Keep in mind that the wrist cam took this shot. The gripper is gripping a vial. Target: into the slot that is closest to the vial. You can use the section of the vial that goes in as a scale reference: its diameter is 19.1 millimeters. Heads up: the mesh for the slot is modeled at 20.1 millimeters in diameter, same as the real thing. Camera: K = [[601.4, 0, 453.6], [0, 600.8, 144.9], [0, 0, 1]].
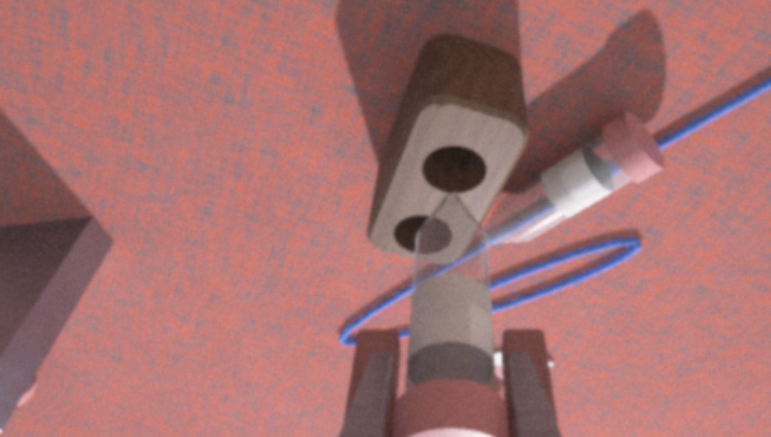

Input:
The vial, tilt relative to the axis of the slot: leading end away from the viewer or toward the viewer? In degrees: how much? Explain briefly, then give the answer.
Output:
Leading end at x=451, y=199
50 mm back along its center line: x=451, y=345
If it were straight, that would be at x=445, y=357
The difference has a component of 10.9 px toward the viewer
At about 2.41 px/mm, that's 10.9 / 2.41 = 4.5 mm
Its rear end leans asin(4.5 / 50) = 5° that way, so its leading end points away from the viewer
Final answer: Away, 5°
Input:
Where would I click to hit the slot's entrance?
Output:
x=454, y=170
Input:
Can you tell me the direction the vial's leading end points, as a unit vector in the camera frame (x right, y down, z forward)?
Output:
[0.00, -0.57, 0.82]
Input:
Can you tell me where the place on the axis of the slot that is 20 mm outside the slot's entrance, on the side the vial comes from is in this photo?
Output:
x=452, y=218
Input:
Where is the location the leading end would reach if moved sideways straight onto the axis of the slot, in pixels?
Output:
x=453, y=201
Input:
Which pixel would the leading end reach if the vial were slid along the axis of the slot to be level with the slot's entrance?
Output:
x=452, y=168
